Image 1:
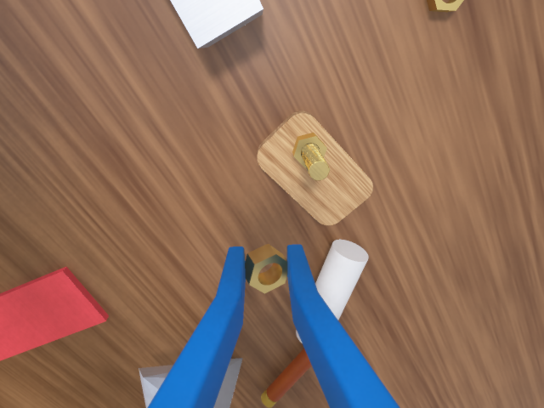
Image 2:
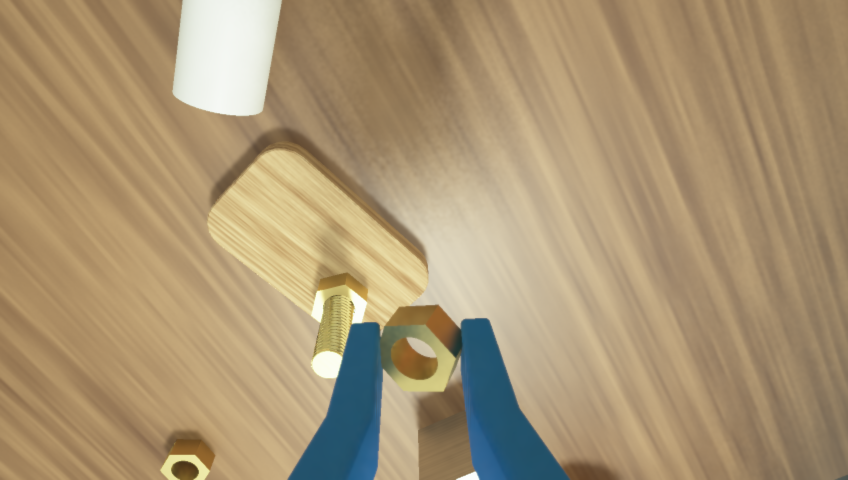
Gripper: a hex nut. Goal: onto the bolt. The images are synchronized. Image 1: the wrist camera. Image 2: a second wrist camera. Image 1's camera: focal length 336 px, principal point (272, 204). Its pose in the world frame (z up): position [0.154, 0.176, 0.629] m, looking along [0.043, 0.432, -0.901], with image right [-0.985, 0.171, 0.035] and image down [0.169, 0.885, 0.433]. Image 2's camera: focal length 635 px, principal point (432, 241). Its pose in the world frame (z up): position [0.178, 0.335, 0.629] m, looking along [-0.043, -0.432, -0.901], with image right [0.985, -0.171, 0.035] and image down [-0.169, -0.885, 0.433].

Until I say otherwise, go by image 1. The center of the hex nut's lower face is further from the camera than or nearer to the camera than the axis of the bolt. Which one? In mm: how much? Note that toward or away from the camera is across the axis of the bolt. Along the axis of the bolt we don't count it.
Further, 23.2 mm
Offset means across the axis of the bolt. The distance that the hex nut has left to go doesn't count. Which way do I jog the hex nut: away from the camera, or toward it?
toward
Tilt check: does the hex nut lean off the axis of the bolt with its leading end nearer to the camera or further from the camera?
Nearer
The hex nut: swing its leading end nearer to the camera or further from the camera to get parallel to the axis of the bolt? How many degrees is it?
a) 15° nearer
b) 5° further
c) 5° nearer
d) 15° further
b
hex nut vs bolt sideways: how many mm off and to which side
32.0 mm, left
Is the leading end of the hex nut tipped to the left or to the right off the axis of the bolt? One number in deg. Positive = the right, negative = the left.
-21
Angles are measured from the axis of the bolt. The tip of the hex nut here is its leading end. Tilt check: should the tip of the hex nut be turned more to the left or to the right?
right
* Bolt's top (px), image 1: (319, 171)
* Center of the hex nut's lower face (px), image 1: (262, 262)
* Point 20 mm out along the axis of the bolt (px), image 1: (327, 188)
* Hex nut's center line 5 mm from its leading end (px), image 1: (266, 269)
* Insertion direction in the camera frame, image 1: [-0.04, -0.43, 0.90]
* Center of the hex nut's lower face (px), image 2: (428, 337)
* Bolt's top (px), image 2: (328, 365)
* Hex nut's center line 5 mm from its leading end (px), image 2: (420, 349)
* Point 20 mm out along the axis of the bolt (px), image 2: (319, 413)
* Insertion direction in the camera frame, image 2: [-0.04, -0.43, 0.90]
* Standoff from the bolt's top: 29.9 mm
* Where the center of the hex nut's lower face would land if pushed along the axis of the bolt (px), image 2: (424, 271)
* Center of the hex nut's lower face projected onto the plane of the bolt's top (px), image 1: (261, 227)
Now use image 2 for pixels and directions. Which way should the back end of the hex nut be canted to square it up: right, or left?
It should be canted right.
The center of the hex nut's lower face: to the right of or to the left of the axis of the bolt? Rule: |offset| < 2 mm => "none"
Right
